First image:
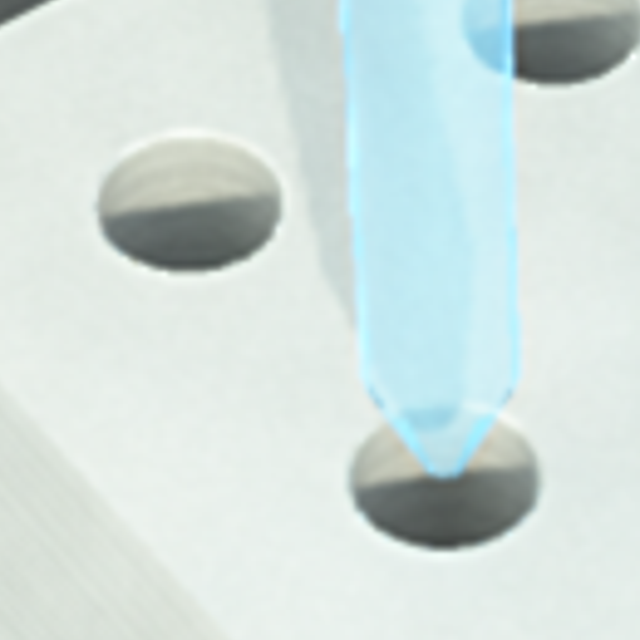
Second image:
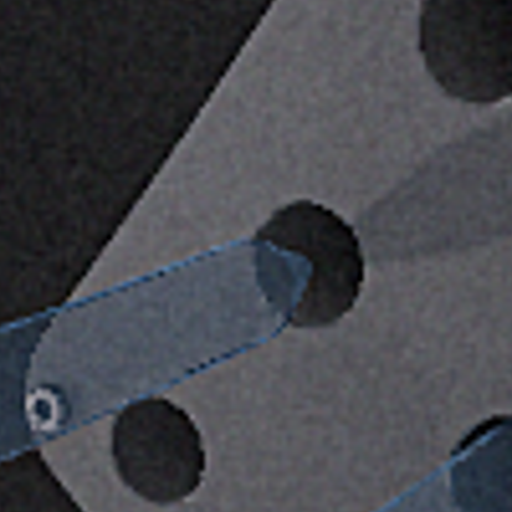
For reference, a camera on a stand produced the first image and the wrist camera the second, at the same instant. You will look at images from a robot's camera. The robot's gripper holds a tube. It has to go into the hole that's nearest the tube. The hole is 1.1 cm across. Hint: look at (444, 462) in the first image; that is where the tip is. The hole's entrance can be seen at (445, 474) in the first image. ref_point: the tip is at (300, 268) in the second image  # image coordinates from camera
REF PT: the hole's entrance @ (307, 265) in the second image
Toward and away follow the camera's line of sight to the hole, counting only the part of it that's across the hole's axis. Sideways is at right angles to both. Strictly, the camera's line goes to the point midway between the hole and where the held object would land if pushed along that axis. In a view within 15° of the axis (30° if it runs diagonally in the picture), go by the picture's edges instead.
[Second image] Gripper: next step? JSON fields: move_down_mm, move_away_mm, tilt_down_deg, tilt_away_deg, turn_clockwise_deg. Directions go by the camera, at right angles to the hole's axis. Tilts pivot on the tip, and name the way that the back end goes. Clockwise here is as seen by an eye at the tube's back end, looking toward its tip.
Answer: {"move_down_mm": 0.0, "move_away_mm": 0.0, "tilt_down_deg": 0, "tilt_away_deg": 0, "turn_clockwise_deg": 0}

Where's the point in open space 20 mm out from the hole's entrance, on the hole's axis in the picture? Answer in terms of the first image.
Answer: (435, 235)

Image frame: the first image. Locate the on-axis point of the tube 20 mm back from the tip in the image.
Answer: (434, 222)

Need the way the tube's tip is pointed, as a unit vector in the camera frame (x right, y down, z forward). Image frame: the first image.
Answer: [-0.06, 0.58, 0.81]

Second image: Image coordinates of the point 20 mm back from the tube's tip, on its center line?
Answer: (165, 327)

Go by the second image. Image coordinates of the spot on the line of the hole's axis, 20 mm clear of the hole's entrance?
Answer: (172, 323)

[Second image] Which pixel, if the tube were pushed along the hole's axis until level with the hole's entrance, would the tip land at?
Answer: (307, 265)

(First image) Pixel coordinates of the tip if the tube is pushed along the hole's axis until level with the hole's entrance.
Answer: (445, 474)
